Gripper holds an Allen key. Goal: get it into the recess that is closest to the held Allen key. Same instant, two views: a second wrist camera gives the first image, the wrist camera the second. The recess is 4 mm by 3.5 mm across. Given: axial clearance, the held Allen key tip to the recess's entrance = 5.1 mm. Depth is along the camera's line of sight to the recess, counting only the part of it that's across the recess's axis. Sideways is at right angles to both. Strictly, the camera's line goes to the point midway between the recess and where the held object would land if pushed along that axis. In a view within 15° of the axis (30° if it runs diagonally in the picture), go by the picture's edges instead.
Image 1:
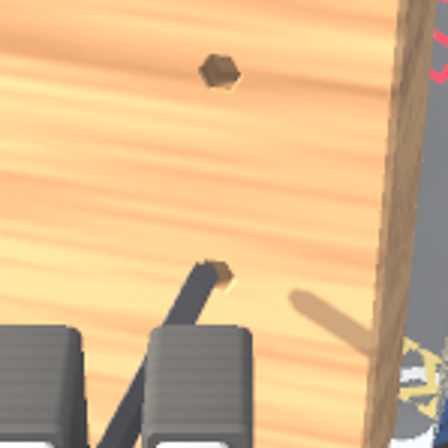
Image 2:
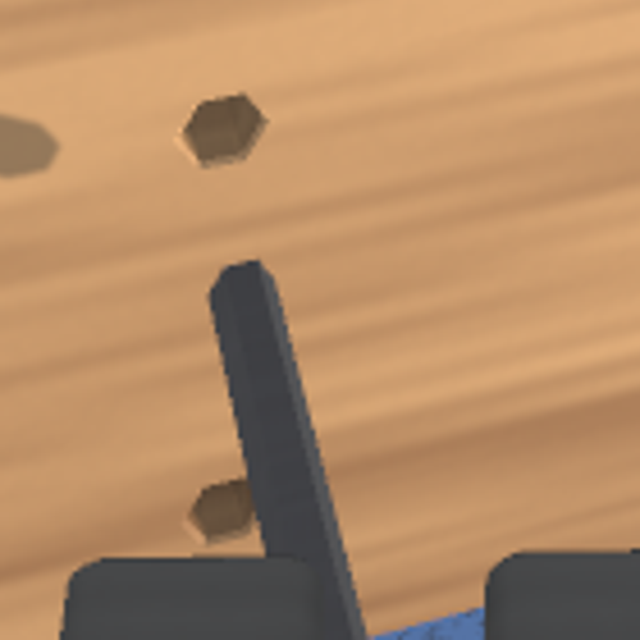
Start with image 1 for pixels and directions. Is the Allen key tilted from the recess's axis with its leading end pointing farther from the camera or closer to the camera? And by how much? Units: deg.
0°
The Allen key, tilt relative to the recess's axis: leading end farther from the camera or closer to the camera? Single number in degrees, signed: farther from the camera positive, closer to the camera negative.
0
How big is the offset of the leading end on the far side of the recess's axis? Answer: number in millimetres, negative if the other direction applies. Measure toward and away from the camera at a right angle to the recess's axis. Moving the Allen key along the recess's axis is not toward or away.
-4
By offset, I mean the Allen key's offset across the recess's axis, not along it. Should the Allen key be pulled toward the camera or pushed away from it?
pushed
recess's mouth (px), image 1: (216, 276)
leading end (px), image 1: (204, 273)
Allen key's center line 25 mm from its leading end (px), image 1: (126, 425)
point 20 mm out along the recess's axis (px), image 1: (159, 390)
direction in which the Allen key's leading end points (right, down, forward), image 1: [0.26, -0.52, 0.82]
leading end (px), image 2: (240, 283)
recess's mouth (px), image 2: (221, 131)
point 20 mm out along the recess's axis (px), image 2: (319, 522)
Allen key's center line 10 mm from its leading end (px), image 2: (288, 482)
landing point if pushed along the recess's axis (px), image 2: (219, 195)
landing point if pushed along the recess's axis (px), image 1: (218, 247)
